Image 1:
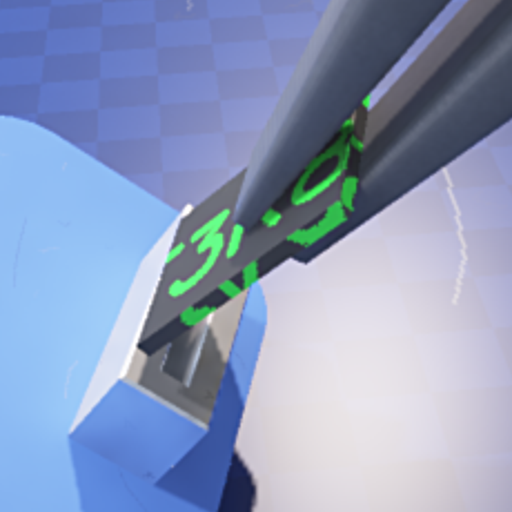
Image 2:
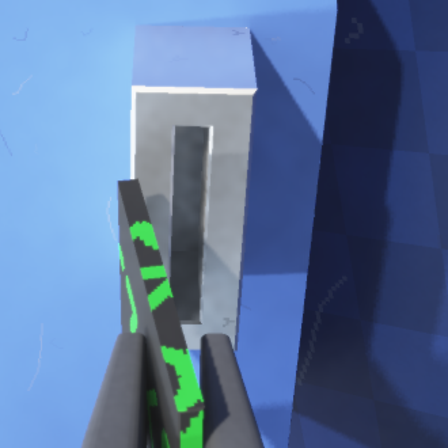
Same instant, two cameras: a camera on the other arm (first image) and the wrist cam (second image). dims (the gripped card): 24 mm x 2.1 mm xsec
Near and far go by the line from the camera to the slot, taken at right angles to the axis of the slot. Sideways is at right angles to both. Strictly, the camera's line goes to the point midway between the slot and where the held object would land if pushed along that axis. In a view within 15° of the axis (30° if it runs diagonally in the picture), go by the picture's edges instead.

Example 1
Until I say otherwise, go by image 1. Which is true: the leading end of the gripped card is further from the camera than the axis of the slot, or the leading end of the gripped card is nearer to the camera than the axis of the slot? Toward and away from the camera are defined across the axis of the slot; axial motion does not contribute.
nearer
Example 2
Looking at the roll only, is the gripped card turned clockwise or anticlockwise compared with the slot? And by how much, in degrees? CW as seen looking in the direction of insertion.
anticlockwise, 1.4 deg
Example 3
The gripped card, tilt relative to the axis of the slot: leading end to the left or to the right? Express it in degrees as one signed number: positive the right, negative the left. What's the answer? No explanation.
-10.2
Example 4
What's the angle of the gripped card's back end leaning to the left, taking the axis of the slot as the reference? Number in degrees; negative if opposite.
-10.2
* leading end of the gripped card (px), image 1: (164, 284)
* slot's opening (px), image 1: (198, 306)
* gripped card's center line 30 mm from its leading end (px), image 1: (343, 150)
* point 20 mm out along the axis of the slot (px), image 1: (286, 209)
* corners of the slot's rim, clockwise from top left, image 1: (209, 238), (230, 252), (187, 384), (162, 369)
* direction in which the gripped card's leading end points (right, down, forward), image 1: [-0.68, 0.50, 0.54]
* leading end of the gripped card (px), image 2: (129, 274)
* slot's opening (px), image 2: (188, 230)
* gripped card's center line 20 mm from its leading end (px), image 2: (163, 411)
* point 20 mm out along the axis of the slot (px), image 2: (190, 363)
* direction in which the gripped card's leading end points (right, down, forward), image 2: [-0.15, -0.51, 0.85]
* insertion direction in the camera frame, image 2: [0.03, -0.52, 0.85]
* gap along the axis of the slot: 3.3 mm
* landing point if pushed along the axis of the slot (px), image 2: (130, 254)
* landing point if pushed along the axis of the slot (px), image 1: (151, 299)
